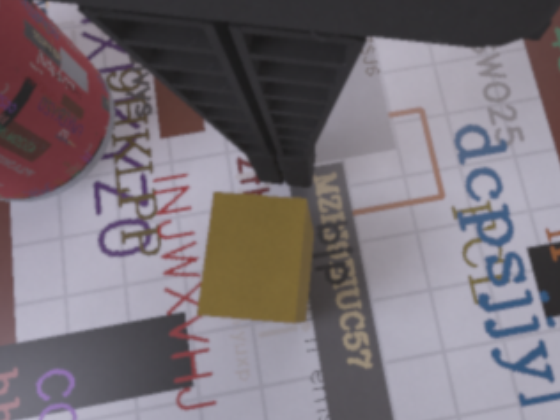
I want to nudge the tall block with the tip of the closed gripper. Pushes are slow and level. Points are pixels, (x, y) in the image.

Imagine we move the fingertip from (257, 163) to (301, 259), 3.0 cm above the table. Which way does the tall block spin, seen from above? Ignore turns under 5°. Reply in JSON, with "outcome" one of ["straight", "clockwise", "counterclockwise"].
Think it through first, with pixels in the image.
In the image, it goes mostly down.
The center of mass is at (266, 266).
The push's line passes right of the center of mass.
Pushing down, right of the center of mass, turns it clockwise.
Answer: {"outcome": "clockwise"}
